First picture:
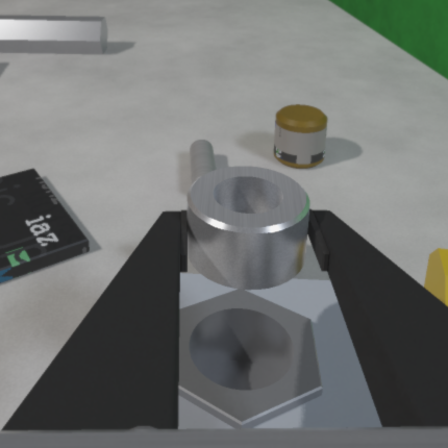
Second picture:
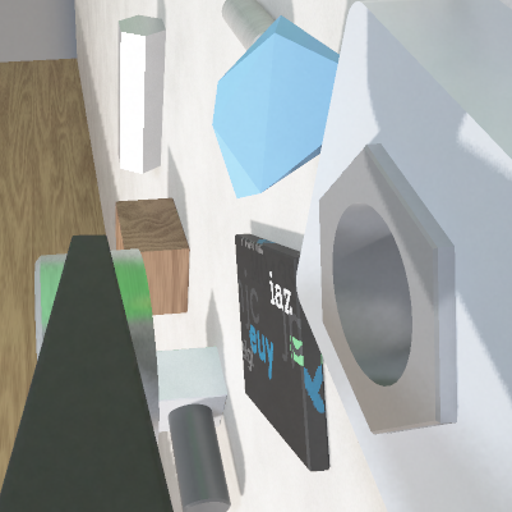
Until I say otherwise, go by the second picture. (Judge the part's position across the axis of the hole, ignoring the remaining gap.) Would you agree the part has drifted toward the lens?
Yes

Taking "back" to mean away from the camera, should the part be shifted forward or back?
back

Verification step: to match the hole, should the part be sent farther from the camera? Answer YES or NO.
YES

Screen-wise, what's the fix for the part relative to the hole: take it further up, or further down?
Take it further up on the screen.

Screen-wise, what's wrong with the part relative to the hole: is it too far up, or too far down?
It's too far down on the screen.
